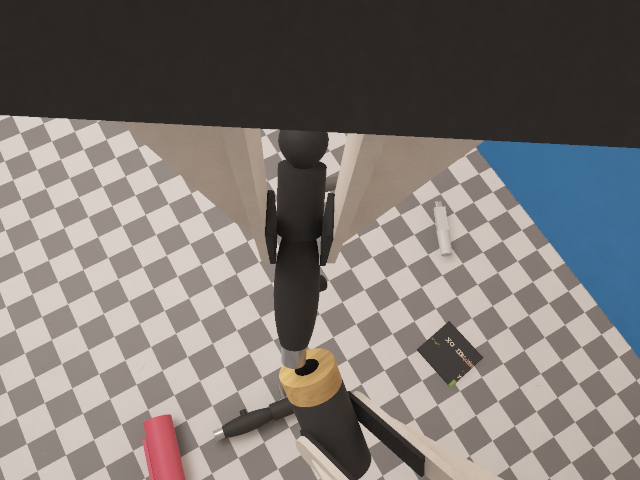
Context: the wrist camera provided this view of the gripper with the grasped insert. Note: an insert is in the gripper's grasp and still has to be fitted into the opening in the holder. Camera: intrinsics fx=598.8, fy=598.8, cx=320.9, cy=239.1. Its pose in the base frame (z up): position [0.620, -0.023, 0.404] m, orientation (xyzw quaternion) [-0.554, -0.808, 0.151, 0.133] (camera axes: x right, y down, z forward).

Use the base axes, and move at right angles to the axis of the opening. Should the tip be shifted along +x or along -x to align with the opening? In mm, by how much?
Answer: -x, 4 mm

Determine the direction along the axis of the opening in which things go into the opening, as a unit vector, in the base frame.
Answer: [0.47, 0.54, -0.70]

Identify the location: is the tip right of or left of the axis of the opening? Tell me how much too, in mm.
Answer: Left, 3 mm

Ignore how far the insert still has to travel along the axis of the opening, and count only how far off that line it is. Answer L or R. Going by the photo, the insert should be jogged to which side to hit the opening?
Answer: R

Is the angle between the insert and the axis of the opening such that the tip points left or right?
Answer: Left

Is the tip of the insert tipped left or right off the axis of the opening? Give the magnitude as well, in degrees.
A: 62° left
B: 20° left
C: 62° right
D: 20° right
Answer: B

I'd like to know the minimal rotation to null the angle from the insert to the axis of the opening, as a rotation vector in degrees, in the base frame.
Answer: [15, 5, 14]

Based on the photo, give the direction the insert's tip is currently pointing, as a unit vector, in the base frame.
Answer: [0.63, 0.21, -0.75]

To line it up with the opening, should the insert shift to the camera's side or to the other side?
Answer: the other side

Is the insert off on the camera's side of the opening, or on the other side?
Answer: the camera's side

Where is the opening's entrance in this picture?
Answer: (306, 367)

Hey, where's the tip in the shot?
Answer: (293, 361)

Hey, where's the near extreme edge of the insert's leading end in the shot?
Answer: (296, 369)

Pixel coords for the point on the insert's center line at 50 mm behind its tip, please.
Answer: (301, 195)

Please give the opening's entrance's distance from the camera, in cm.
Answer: 17.7 cm

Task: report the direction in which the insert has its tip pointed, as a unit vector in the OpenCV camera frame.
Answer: [-0.06, 0.90, 0.42]

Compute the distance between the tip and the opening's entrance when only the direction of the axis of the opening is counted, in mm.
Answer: 5 mm

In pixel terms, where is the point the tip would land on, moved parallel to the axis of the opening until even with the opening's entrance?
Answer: (299, 376)

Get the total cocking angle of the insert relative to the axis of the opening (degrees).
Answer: 21°
